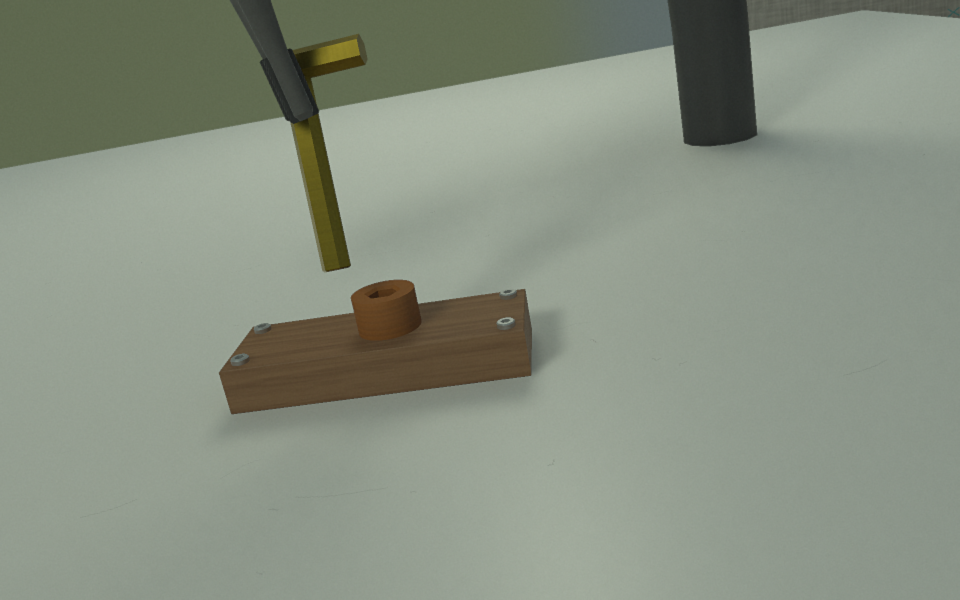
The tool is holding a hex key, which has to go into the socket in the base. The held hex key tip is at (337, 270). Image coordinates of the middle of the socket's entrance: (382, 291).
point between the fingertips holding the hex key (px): (302, 117)
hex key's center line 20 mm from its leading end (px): (323, 206)
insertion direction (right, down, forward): [0.17, 0.92, 0.35]
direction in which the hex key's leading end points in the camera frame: [0.20, 0.98, 0.08]
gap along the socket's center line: 10 mm
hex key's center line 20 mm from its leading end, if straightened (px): (322, 208)
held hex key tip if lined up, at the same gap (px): (375, 260)
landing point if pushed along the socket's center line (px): (344, 301)
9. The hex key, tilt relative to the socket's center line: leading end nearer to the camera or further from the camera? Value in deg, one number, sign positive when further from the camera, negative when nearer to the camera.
-16.0
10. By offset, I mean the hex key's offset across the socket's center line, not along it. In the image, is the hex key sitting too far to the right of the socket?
No
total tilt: 16.0°
